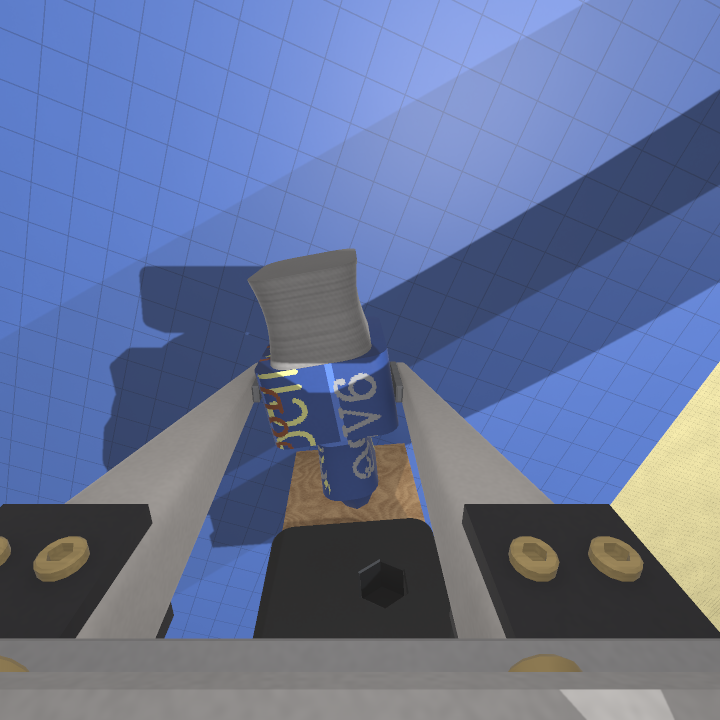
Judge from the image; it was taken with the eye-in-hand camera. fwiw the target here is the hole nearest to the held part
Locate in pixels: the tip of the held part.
(357, 500)
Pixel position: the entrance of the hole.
(382, 582)
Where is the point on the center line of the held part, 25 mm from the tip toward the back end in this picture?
(342, 431)
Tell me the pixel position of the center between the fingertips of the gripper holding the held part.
(330, 368)
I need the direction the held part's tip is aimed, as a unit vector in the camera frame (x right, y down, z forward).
[0.18, 0.92, 0.36]
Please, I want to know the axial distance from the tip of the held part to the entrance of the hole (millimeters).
25.8
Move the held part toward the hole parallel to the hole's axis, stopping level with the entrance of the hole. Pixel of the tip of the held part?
(362, 562)
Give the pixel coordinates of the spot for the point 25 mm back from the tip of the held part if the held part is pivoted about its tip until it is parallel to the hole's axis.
(350, 430)
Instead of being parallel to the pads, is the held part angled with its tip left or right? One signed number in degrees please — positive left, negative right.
-10
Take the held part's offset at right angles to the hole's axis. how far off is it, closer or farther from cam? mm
farther, 7.9 mm
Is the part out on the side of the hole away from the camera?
Yes
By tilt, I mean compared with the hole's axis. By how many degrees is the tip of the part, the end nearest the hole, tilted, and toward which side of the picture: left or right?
6° to the right
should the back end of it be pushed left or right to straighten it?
right
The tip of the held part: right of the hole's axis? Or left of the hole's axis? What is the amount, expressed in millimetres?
5.8 mm left
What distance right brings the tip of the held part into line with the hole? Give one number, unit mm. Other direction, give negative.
+5.8
